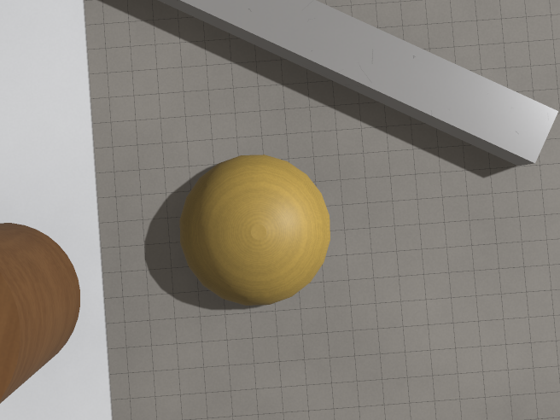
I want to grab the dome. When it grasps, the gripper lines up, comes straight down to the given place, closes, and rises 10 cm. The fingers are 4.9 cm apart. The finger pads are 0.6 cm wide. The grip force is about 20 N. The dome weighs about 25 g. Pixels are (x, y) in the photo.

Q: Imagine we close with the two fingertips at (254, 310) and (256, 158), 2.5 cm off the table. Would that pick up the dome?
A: No
